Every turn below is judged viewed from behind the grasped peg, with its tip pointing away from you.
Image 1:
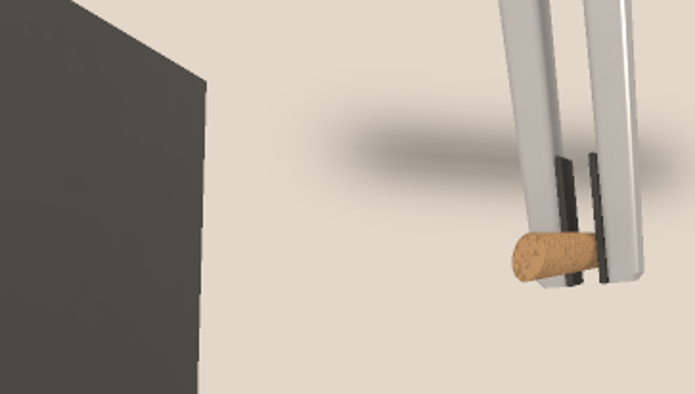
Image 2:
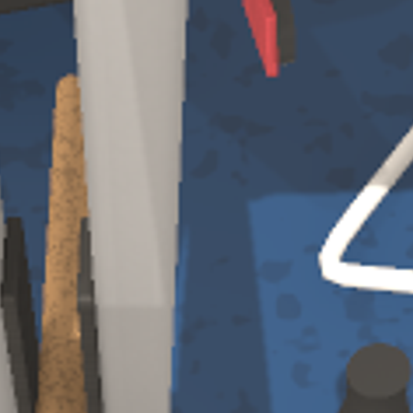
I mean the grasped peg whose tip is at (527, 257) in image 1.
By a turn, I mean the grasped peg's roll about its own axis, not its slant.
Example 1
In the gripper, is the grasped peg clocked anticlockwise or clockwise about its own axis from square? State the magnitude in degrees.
anticlockwise, 20 degrees
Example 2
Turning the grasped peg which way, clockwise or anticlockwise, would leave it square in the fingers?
clockwise
